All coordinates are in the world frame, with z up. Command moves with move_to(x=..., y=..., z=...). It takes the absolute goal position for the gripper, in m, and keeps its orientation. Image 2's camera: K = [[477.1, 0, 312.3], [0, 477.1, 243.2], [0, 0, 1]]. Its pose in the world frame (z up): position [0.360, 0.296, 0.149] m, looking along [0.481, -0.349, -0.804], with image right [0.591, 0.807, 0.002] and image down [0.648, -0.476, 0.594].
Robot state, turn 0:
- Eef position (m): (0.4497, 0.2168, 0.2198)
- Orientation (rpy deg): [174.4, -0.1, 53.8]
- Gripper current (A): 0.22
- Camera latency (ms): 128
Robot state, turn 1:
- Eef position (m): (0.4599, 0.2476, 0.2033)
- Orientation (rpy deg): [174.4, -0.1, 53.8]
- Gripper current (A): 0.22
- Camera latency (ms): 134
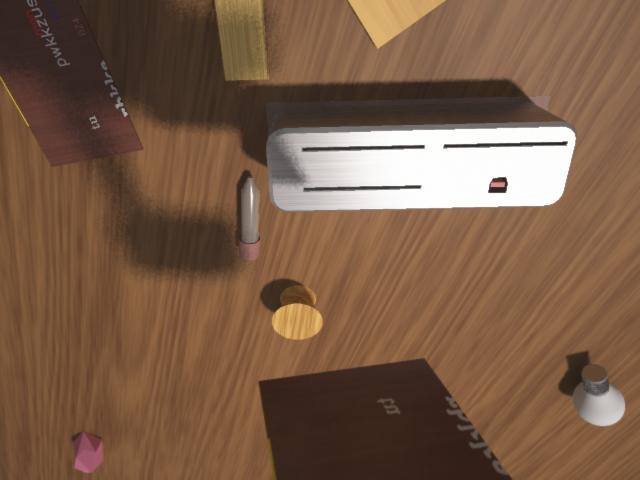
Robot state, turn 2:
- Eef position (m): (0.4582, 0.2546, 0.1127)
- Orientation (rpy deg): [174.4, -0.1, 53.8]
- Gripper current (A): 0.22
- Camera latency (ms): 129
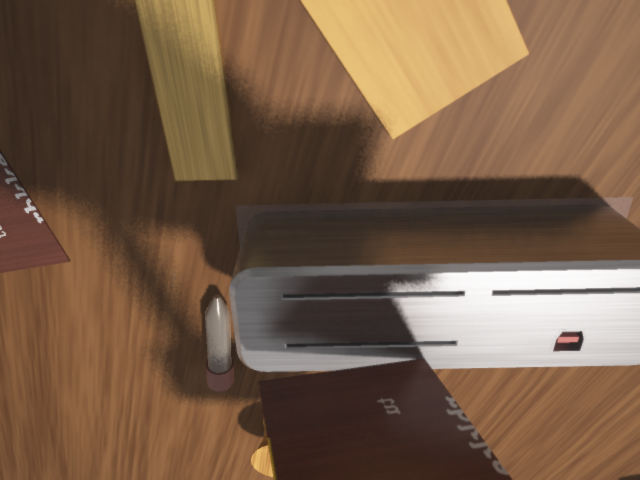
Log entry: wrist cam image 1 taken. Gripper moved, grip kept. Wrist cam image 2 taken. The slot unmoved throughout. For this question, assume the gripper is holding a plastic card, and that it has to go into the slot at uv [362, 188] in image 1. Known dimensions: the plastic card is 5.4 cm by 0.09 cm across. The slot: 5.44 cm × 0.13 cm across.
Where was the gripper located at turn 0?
(0.4497, 0.2168, 0.2198)

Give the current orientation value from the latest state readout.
[174.4, -0.1, 53.8]

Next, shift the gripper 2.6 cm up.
move_to(x=0.4582, y=0.2546, z=0.1387)
